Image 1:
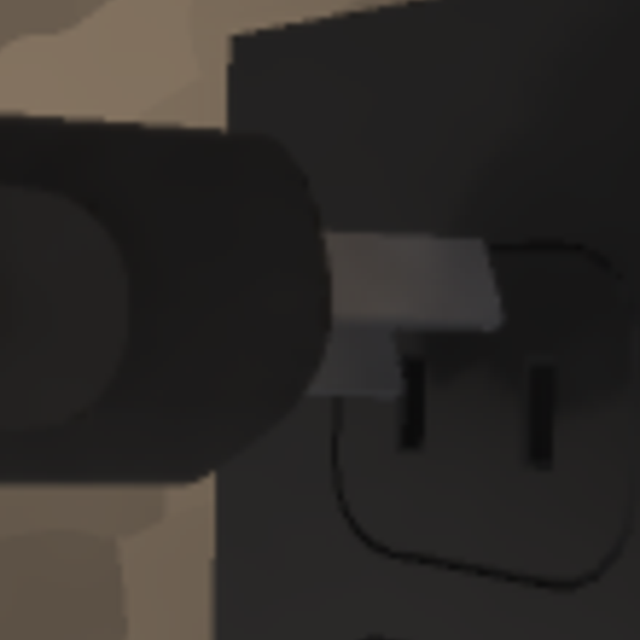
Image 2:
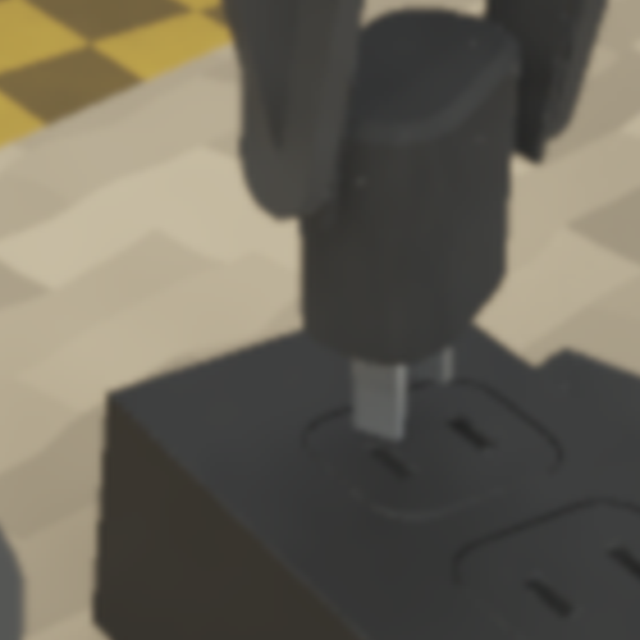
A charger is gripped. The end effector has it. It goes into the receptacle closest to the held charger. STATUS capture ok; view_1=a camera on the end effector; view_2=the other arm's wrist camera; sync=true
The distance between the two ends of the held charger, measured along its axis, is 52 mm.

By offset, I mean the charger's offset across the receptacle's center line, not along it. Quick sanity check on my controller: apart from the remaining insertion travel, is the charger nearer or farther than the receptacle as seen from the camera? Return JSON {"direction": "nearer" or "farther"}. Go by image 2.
{"direction": "farther"}
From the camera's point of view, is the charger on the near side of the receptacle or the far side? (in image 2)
The far side.
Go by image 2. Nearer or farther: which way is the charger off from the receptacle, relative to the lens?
Farther
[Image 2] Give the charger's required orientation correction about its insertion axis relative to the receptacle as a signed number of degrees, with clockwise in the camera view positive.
25°
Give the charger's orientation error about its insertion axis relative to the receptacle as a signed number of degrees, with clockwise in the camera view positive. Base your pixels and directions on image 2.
-25°
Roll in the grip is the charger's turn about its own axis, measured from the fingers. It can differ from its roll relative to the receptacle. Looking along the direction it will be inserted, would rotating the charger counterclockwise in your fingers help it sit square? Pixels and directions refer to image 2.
No
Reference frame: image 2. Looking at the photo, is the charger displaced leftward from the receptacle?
Yes
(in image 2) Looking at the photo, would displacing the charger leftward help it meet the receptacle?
No
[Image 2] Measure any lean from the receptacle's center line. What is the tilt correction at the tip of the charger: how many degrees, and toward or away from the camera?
6° toward the camera
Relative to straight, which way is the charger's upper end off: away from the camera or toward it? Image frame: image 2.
Its upper end is off toward the camera.
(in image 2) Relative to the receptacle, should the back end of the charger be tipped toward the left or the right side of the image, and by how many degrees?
Toward the right side, 7 degrees
